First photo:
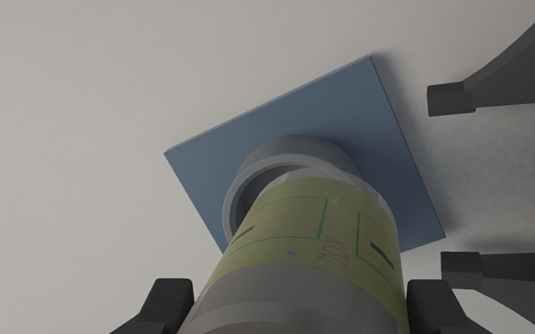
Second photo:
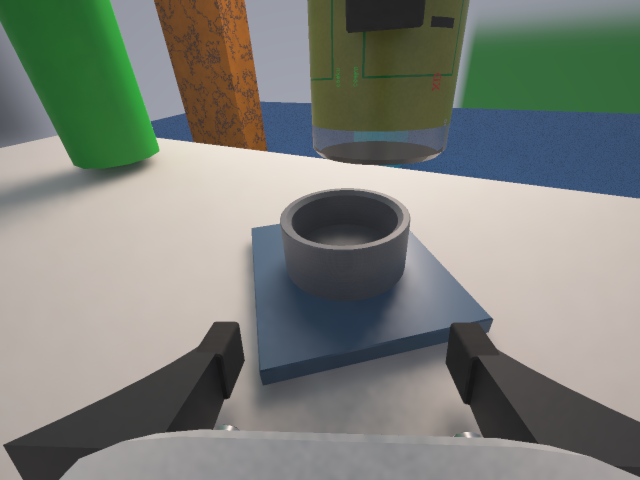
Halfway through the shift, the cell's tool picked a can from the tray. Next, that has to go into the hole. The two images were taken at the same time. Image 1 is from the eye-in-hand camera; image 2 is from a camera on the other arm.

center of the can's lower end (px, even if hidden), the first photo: (320, 233)
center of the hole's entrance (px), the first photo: (294, 223)
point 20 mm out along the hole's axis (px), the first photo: (290, 252)
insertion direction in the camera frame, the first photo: [0.13, -0.34, 0.93]
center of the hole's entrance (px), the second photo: (343, 213)
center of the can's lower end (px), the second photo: (377, 151)
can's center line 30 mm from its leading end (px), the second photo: (382, 47)
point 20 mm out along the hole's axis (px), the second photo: (343, 168)
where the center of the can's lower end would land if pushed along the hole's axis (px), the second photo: (373, 227)
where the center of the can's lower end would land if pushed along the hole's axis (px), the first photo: (321, 191)

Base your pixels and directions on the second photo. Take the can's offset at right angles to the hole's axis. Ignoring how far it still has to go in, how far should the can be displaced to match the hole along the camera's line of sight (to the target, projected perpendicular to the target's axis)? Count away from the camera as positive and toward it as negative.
+11.5 mm

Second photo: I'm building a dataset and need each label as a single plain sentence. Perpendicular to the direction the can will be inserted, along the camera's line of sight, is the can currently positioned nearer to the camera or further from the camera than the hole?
It is positioned nearer to the camera.

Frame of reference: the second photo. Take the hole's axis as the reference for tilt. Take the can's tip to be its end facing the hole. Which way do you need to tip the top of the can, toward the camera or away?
toward

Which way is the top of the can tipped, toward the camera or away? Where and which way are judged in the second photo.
away
